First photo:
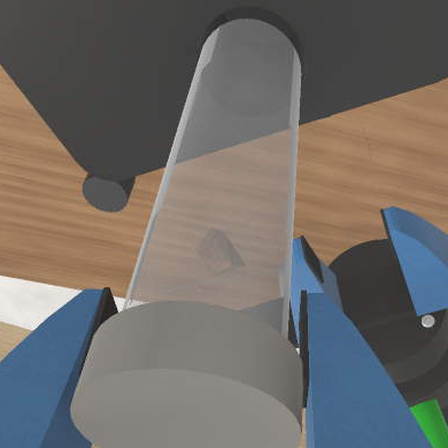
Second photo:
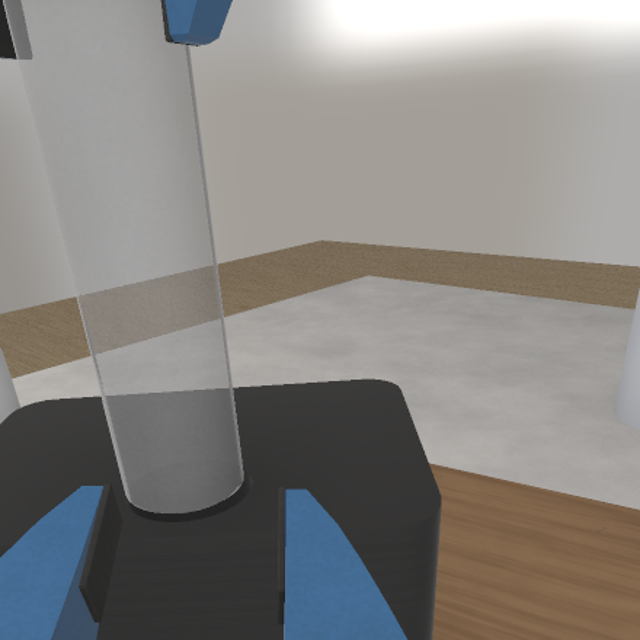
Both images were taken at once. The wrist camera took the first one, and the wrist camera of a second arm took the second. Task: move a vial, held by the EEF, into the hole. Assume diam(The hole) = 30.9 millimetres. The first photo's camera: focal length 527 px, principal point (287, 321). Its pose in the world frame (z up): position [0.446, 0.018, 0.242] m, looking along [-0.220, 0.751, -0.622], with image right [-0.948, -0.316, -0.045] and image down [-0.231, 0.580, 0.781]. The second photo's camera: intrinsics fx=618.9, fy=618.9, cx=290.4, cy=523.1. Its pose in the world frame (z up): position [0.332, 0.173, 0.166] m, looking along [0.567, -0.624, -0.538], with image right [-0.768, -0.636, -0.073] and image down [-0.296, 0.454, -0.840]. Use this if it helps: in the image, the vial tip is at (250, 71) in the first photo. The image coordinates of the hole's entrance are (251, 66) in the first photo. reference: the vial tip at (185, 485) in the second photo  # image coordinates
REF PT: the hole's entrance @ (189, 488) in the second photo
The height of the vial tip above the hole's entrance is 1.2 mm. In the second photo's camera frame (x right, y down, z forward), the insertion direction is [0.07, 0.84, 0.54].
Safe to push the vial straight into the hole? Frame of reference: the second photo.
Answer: Yes. It's lined up and straight, so slide it straight in.
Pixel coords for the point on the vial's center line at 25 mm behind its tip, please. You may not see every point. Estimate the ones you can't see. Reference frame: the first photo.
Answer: (242, 120)
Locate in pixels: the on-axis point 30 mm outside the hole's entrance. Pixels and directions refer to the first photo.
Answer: (241, 124)
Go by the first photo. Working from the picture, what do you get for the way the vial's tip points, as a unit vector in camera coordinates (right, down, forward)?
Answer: [0.04, -0.78, 0.62]
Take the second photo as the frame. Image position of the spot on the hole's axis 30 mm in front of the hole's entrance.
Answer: (167, 368)
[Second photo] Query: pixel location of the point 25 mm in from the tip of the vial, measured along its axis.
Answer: (167, 386)
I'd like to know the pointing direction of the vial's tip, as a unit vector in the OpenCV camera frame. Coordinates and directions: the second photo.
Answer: [0.07, 0.84, 0.54]
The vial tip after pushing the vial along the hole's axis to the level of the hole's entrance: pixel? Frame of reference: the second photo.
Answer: (186, 489)
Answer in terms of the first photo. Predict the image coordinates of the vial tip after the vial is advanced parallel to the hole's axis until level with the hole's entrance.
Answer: (251, 69)
